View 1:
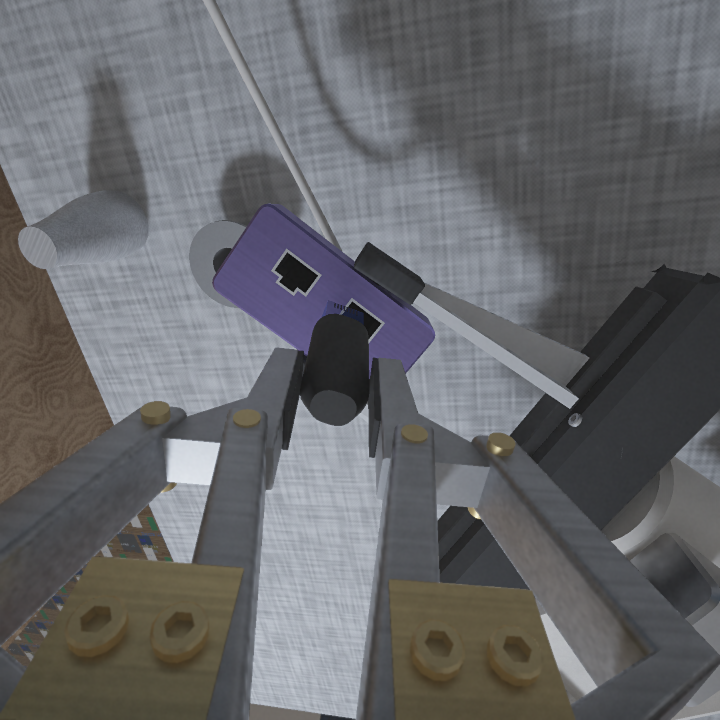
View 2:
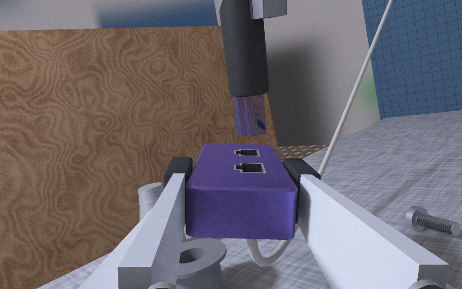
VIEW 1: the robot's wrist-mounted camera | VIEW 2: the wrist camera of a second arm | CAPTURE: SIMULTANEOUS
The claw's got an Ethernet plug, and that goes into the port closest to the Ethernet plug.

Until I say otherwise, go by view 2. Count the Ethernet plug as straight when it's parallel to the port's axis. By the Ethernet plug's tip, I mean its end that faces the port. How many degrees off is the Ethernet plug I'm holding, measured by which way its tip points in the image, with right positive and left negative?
8°

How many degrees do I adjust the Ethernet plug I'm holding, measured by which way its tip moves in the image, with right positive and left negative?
-8°

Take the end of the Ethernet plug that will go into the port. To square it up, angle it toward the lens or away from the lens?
Toward the lens

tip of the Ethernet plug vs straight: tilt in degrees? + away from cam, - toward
+8°

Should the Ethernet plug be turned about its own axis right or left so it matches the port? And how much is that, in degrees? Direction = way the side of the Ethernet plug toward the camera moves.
left, 16°

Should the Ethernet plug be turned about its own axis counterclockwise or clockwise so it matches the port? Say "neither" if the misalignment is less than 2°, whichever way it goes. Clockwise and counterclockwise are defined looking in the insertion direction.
clockwise

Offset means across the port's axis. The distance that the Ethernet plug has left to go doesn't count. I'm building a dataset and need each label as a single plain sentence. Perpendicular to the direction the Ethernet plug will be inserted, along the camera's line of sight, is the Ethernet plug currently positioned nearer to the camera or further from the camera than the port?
It is positioned further from the camera.

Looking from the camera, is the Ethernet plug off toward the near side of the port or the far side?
Far side
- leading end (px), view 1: (342, 315)
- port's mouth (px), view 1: (360, 320)
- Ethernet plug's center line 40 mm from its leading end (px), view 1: (335, 384)
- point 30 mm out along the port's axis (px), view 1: (357, 345)
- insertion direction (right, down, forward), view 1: [0.02, -0.31, 0.95]
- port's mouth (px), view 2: (252, 167)
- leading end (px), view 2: (253, 131)
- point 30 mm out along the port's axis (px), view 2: (255, 84)
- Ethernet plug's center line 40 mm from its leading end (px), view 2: (241, 20)
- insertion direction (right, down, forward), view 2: [-0.02, 0.98, 0.18]
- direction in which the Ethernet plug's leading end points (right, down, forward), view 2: [0.12, 0.94, 0.31]
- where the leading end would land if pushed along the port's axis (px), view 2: (252, 163)
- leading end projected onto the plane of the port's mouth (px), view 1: (344, 307)

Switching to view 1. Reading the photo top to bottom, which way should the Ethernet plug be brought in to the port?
Toward the bottom

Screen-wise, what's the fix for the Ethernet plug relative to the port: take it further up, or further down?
Take it further down on the screen.
